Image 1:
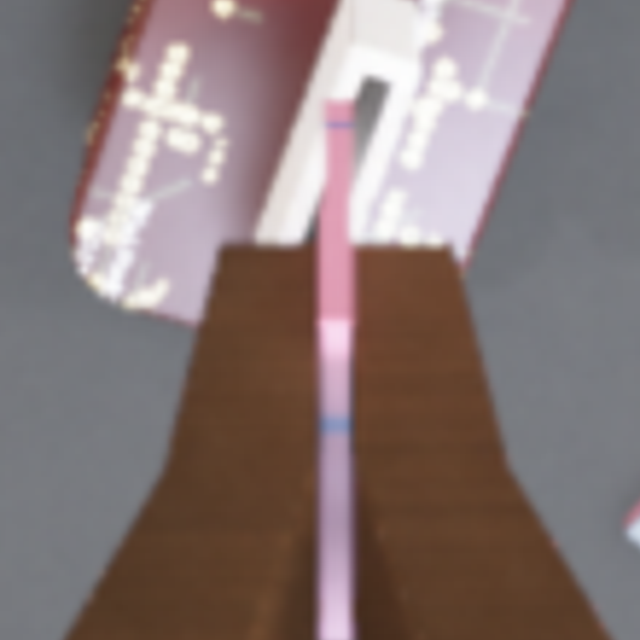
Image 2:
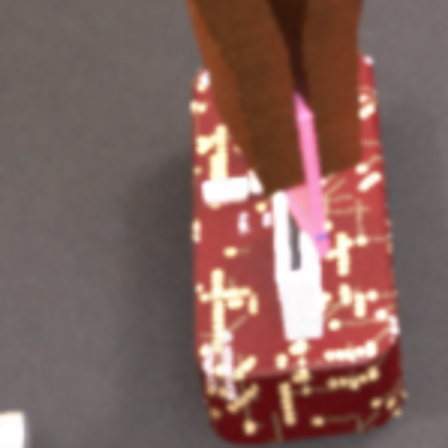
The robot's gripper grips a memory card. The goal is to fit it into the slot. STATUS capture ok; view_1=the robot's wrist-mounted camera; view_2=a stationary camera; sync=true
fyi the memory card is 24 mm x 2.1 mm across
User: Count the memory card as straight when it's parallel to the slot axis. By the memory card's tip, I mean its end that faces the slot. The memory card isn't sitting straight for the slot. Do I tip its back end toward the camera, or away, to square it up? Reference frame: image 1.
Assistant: Toward
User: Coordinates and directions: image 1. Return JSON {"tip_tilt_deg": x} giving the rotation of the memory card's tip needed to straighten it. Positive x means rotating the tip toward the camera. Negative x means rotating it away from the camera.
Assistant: {"tip_tilt_deg": -2}
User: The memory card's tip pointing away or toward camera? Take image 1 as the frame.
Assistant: toward
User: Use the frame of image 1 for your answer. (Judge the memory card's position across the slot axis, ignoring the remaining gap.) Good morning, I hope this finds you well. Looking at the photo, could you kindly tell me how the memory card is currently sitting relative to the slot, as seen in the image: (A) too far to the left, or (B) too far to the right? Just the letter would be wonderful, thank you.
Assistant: B
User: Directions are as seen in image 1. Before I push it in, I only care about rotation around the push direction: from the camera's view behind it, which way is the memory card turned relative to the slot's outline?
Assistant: Counterclockwise
